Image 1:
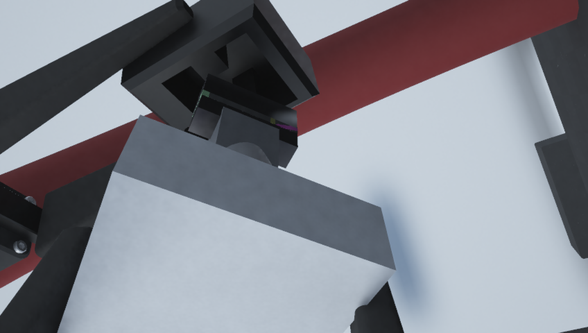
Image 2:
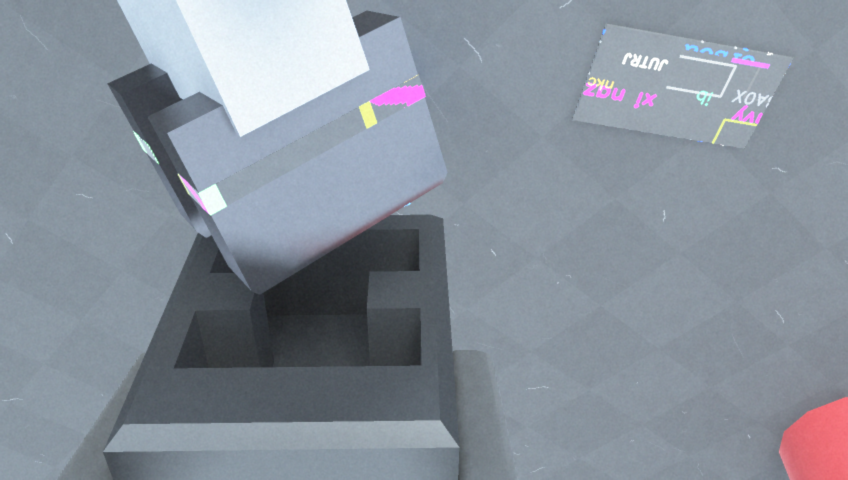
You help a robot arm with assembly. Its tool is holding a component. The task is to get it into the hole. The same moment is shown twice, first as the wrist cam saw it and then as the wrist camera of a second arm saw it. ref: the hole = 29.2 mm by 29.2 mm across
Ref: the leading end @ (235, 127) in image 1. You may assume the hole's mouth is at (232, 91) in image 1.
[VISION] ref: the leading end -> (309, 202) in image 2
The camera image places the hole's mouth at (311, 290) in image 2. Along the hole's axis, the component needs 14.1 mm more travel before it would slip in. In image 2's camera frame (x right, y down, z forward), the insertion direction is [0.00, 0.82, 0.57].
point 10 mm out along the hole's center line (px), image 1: (234, 114)
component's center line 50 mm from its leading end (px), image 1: (215, 254)
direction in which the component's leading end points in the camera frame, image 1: [-0.01, -0.57, 0.82]
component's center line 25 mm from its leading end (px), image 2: (222, 5)
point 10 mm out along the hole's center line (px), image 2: (304, 227)
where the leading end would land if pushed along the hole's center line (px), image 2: (318, 293)
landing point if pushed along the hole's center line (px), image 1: (232, 94)

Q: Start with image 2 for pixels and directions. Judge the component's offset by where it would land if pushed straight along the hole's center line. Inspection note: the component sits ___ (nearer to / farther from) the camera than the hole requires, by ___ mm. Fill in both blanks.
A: Nearer to, 0.9 mm

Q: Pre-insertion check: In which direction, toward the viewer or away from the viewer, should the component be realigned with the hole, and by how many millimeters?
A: Away from the viewer, 0.9 mm

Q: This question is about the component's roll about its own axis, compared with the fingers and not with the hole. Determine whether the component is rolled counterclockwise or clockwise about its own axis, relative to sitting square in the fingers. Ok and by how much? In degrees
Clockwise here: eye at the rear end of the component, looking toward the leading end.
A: clockwise, 26°

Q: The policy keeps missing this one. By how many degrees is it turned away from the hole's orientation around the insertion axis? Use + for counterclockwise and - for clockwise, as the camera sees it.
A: 34°

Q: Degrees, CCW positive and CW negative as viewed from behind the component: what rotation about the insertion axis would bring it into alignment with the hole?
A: -34°

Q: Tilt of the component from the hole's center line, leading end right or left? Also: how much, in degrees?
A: right, 16°

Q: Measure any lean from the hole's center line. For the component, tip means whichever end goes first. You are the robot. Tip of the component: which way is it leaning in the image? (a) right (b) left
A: a

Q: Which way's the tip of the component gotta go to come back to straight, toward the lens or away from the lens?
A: Away

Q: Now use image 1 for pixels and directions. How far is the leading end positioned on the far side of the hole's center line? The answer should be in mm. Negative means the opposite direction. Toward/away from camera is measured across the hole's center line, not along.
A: 1.2
